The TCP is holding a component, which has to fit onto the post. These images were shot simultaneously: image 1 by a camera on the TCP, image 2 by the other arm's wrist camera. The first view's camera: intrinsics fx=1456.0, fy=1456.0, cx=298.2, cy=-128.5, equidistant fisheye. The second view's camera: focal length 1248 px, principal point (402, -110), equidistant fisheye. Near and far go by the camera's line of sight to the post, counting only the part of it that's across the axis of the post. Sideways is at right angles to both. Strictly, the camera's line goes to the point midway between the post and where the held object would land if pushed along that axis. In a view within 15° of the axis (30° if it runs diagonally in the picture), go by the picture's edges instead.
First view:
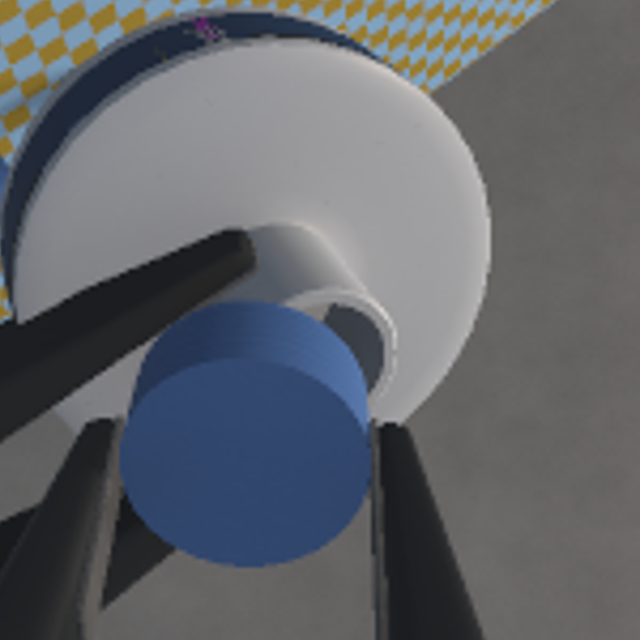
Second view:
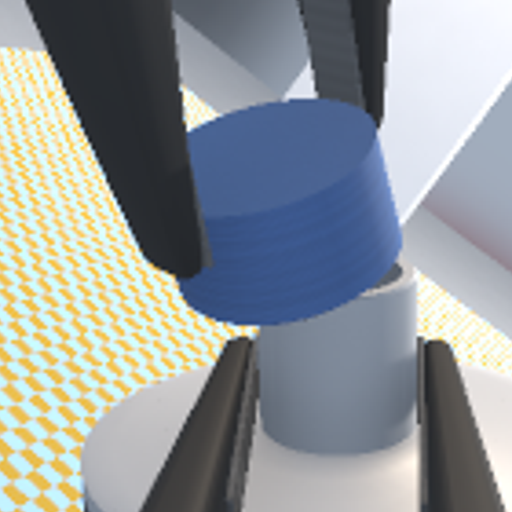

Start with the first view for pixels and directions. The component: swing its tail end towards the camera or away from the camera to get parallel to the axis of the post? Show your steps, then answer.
Leading end at (250, 402)
10 mm back along its center line: (246, 449)
If it were straight, that would be at (277, 448)
The difference has a component of 12.1 px towards the camera
At about 7.86 px/mm, that's 12.1 / 7.86 = 1.5 mm
Its tail end leans asin(1.5 / 10) = 9° that way, so its leading end points away from the camera
=> Away

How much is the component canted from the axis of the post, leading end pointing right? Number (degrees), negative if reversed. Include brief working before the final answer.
Leading end at (250, 402)
10 mm back along its center line: (246, 449)
If it were straight, that would be at (277, 448)
The difference has a component of 26.5 px left
At about 9.68 px/mm, that's 26.5 / 9.68 = 2.7 mm
Its tail end leans asin(2.7 / 10) = 16° that way, so its leading end points right
=> 16
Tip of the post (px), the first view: (320, 365)
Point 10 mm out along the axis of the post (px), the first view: (349, 407)
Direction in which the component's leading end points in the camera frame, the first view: [0.02, -0.15, 0.99]
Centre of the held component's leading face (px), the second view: (290, 259)
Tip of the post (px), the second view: (336, 270)
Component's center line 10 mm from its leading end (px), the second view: (267, 182)
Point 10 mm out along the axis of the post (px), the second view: (335, 189)
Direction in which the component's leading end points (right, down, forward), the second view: [0.20, 0.94, 0.27]
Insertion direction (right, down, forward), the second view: [0.00, 1.00, 0.03]
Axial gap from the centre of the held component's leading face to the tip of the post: 4.0 mm
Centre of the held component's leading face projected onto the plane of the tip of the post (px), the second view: (290, 293)
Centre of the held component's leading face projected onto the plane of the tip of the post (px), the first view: (241, 385)

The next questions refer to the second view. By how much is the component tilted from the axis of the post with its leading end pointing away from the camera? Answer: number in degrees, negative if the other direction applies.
13

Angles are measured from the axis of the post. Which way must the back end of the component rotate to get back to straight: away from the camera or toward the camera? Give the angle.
Away from the camera, 13°
